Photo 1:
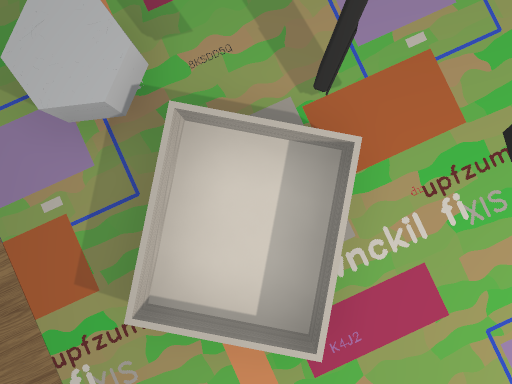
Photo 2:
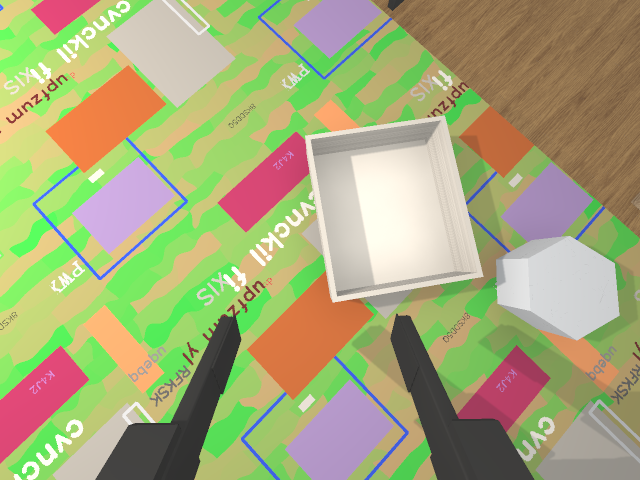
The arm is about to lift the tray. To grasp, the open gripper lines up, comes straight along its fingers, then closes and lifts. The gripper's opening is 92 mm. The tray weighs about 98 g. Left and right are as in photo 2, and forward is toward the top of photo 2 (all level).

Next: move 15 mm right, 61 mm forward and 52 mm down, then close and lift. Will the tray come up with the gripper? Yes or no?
Yes
